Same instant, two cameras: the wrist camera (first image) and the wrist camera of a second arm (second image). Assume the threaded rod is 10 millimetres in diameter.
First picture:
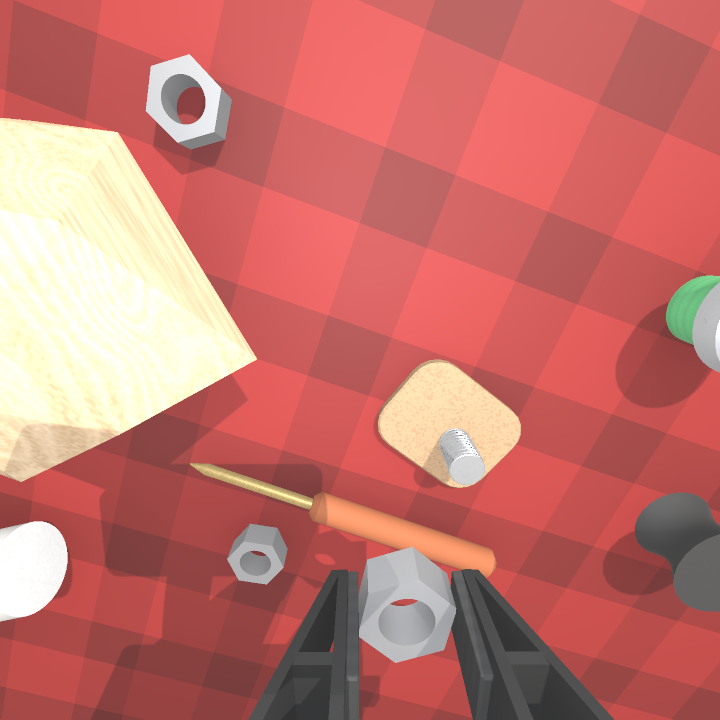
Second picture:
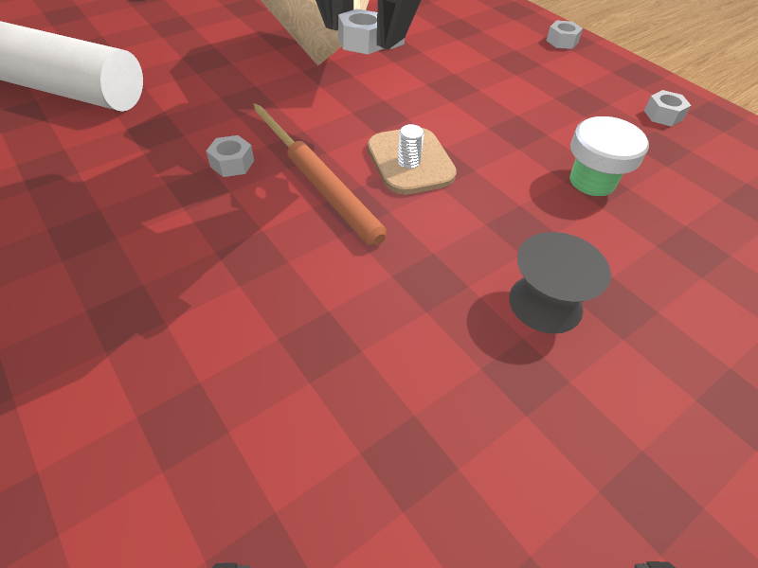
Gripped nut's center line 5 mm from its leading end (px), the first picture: (404, 606)
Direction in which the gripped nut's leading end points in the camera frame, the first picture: [0.00, -0.23, 0.97]
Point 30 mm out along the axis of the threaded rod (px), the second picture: (418, 59)
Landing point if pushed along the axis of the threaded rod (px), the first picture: (389, 487)
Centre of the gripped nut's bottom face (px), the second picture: (362, 43)
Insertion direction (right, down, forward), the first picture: [0.00, -0.29, 0.96]
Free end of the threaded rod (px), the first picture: (467, 470)
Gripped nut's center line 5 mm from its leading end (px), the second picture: (362, 29)
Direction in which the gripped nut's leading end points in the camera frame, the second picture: [-0.07, 0.67, 0.74]
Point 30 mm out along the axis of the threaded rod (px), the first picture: (507, 556)

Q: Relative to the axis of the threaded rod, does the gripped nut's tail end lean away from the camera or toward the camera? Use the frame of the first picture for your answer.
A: Toward
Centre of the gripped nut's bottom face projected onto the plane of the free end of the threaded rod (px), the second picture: (361, 119)
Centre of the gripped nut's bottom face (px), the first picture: (401, 584)
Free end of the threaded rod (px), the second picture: (411, 131)

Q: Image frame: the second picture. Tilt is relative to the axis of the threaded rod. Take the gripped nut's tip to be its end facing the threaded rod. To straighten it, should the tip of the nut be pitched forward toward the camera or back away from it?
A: The tip should be pitched back away from the camera.

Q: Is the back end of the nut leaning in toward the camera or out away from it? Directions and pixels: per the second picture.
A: away
